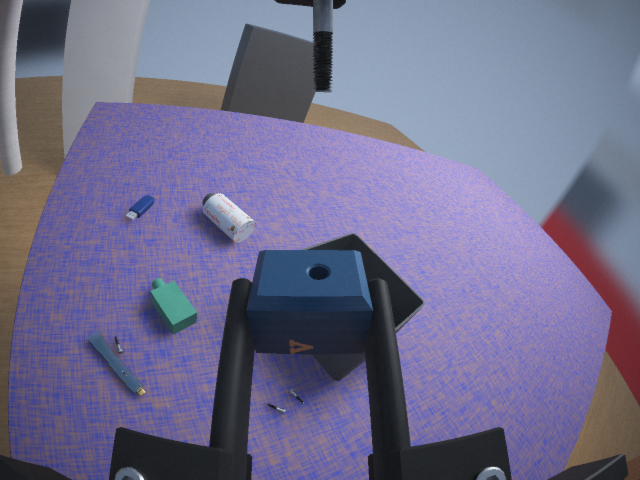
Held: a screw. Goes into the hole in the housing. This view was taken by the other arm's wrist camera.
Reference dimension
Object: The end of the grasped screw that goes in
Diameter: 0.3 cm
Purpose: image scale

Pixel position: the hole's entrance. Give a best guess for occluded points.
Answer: [318, 271]
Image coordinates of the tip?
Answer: [322, 92]
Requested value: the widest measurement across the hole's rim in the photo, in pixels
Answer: 20
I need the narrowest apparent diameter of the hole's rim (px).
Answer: 13
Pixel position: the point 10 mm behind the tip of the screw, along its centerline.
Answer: [322, 27]
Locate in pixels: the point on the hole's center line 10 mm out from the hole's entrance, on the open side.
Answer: [319, 228]
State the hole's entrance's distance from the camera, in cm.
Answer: 5.9 cm
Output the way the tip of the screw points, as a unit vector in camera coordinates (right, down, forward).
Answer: [0.00, 0.90, 0.44]
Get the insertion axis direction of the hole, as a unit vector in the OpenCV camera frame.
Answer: [-0.02, 0.84, 0.55]
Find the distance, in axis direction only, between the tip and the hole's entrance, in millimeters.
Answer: 33.7
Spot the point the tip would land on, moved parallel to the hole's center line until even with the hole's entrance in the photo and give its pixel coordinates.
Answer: [318, 271]
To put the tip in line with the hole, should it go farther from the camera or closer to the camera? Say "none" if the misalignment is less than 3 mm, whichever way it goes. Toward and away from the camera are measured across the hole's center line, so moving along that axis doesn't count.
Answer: none
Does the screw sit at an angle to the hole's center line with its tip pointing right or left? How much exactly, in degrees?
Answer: 1 deg right
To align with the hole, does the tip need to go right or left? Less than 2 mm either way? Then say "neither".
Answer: neither
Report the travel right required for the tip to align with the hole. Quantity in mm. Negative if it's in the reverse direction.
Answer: 0.1
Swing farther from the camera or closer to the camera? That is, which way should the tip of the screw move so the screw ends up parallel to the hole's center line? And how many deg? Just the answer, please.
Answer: 7 deg farther
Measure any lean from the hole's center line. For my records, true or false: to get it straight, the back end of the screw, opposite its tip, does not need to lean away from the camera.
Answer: True
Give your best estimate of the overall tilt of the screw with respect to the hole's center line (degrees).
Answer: 7
